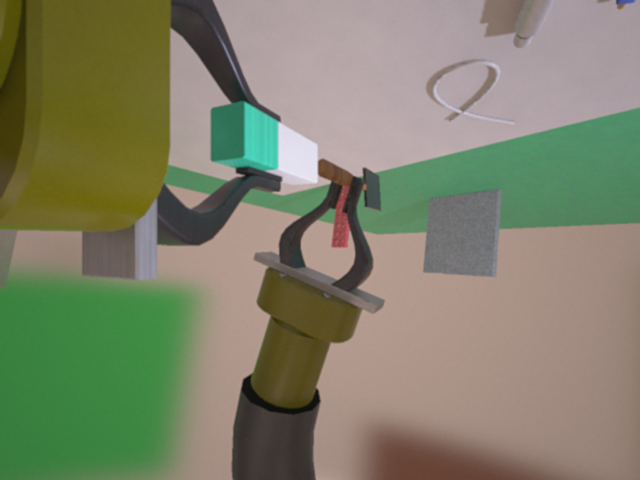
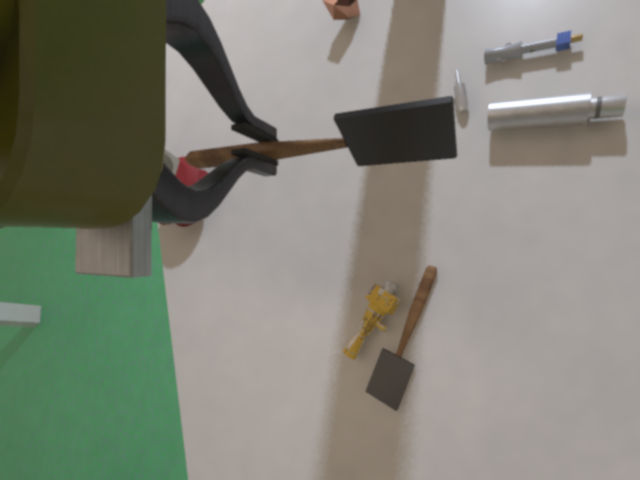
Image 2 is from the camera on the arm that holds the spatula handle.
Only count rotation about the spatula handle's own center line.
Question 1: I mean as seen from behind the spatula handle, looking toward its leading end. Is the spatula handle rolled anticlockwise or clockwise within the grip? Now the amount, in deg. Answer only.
Clockwise, 22°
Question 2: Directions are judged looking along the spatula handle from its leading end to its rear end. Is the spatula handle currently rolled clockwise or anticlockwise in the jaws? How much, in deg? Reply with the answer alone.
Anticlockwise, 22°
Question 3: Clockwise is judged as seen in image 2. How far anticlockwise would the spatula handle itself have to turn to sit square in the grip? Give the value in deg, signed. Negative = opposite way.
22
